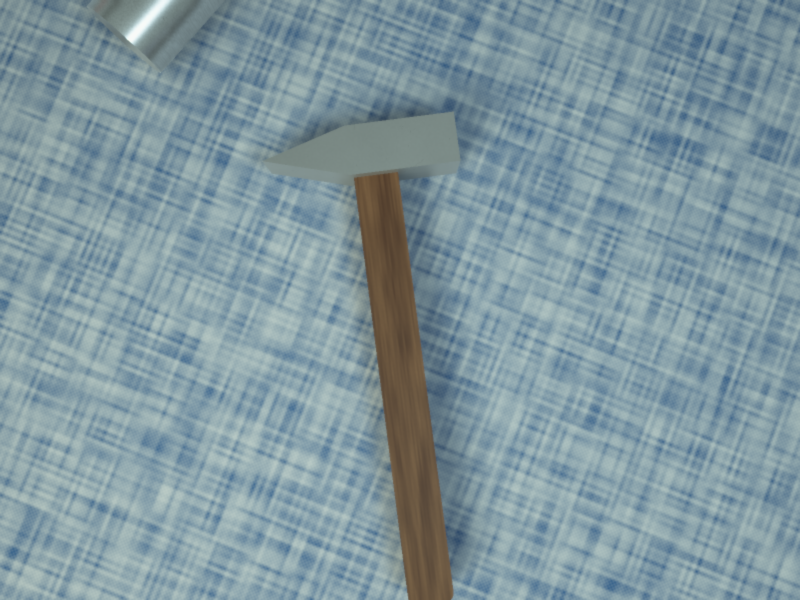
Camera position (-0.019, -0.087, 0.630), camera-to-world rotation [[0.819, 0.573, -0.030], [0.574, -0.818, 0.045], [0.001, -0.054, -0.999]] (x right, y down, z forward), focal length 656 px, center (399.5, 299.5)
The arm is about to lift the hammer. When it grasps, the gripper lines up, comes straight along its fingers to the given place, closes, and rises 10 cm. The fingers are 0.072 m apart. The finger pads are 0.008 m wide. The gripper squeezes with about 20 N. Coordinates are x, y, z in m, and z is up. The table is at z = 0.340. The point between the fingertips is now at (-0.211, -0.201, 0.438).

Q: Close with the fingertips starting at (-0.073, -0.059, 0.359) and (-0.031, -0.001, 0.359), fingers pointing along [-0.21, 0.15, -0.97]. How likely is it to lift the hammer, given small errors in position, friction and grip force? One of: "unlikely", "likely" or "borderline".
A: unlikely
